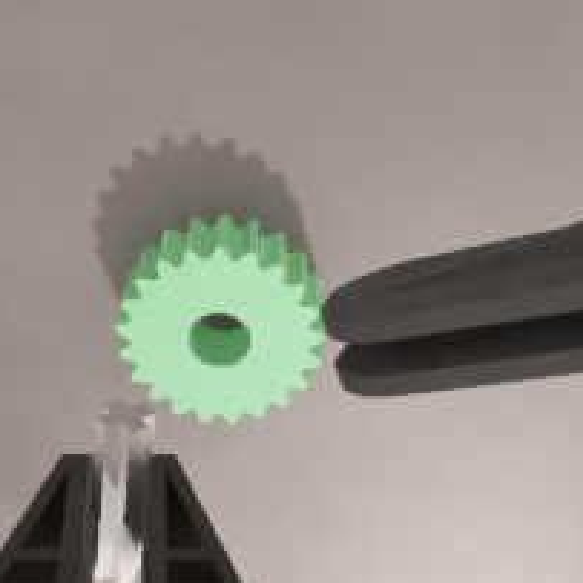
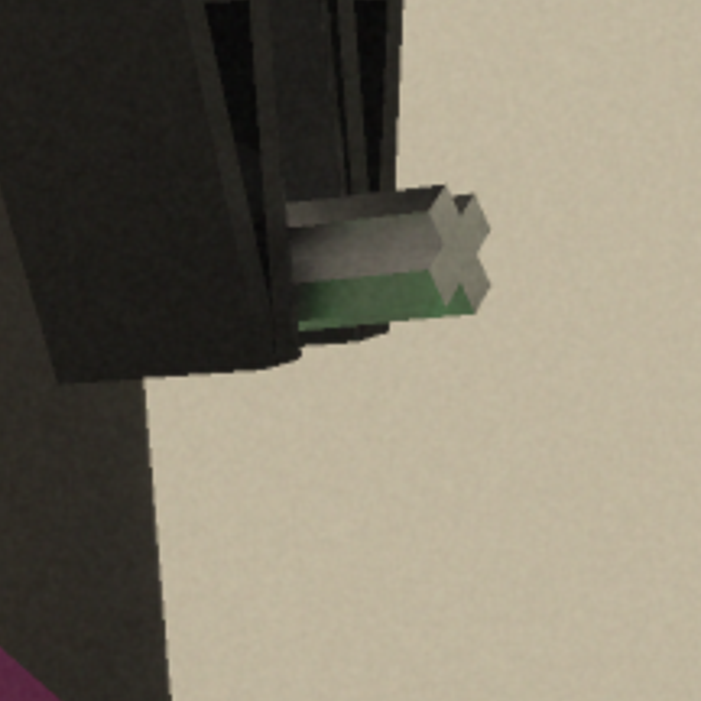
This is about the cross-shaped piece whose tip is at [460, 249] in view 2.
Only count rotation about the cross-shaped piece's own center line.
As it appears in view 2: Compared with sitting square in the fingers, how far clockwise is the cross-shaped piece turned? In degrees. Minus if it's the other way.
-30.5
